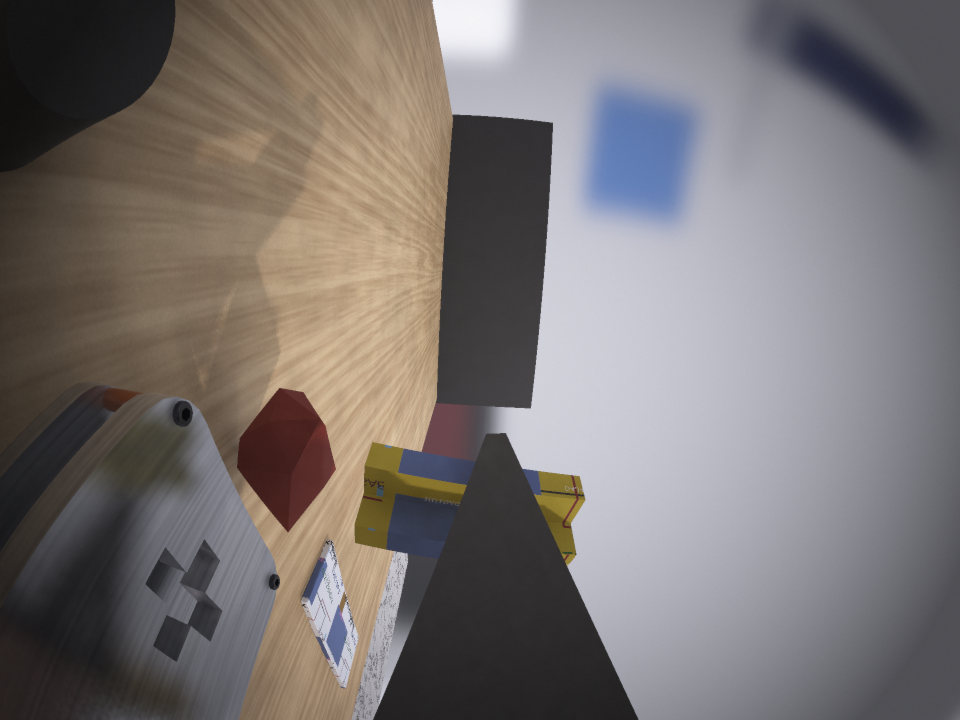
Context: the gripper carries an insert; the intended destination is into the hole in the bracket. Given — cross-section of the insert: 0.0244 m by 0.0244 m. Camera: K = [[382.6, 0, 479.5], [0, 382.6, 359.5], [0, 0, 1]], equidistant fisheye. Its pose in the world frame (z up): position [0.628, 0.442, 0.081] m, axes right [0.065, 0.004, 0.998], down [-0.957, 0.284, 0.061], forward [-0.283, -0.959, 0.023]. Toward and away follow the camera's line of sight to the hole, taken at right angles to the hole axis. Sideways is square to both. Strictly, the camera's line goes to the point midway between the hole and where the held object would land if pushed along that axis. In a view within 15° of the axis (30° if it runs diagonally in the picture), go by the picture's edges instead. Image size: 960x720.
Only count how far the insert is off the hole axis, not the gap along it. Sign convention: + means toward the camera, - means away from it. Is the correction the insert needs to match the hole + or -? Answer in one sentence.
The correction is +.

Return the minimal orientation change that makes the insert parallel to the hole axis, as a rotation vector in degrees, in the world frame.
[-2, 9, 0]

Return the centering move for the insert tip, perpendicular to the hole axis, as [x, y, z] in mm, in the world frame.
[-7.7, 36.0, 0.0]

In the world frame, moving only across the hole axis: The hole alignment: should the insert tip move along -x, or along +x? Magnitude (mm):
-x, 7.7 mm

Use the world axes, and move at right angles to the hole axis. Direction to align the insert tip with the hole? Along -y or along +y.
+y

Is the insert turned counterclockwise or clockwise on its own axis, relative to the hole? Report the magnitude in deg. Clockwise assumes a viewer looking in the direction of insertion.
0°

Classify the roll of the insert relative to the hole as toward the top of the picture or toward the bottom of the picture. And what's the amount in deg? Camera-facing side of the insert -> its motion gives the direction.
0°

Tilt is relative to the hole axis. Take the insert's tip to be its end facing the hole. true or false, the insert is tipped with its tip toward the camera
true

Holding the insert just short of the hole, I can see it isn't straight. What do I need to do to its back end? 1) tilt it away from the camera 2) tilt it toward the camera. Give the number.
2

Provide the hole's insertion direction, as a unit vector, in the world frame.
[0.00, 0.00, -1.00]

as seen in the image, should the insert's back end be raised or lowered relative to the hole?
it should be raised.

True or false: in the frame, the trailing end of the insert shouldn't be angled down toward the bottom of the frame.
True

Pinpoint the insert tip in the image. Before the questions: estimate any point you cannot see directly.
[367, 490]

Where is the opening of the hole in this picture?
[188, 600]

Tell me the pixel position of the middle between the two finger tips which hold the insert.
[497, 487]

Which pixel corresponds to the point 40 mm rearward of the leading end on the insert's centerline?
[538, 518]

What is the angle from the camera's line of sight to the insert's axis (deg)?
83°

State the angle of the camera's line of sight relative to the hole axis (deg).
53°

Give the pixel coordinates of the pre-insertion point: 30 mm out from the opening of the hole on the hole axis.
[329, 644]

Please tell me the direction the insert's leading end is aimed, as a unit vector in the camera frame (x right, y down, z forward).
[-0.98, -0.19, -0.10]

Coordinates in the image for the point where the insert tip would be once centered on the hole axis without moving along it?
[325, 643]

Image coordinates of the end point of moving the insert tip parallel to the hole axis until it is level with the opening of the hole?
[256, 473]
